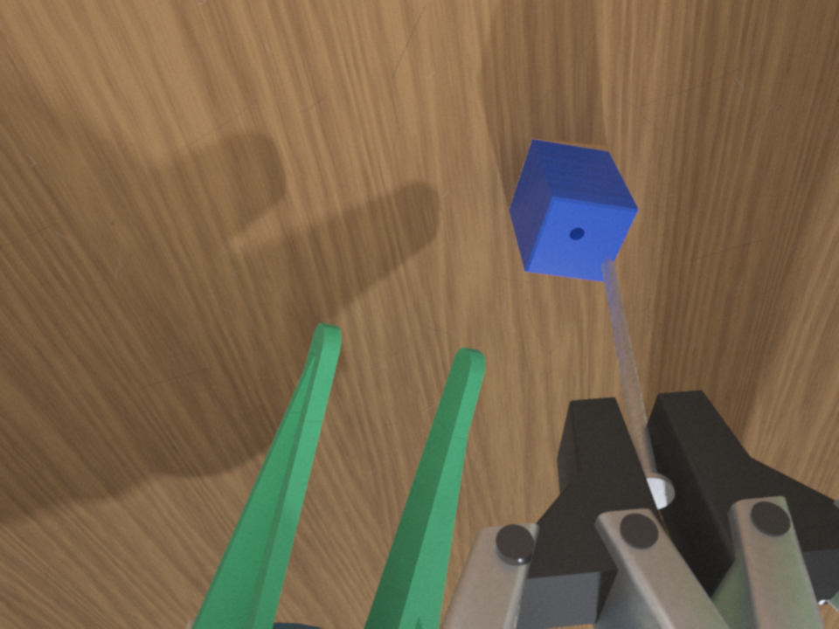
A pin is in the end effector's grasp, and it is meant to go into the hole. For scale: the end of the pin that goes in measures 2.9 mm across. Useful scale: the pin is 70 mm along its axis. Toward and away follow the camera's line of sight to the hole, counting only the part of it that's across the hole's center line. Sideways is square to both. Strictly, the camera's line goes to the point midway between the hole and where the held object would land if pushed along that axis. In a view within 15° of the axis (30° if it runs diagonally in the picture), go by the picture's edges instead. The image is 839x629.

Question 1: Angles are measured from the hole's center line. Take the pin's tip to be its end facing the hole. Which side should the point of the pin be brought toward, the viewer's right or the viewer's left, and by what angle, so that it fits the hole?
The viewer's left, 5.8°
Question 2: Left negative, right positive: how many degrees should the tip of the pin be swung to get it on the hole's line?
-5.8°
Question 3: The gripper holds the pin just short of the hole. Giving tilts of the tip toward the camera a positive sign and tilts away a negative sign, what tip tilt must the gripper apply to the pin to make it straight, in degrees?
+11.6°
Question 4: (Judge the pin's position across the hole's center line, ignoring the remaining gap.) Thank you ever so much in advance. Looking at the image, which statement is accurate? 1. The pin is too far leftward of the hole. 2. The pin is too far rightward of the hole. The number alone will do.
2
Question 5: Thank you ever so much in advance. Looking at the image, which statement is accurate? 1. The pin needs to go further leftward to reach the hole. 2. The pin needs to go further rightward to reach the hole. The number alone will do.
1
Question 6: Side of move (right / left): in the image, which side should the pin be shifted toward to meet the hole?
Left
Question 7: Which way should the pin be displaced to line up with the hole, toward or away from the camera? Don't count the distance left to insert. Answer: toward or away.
toward
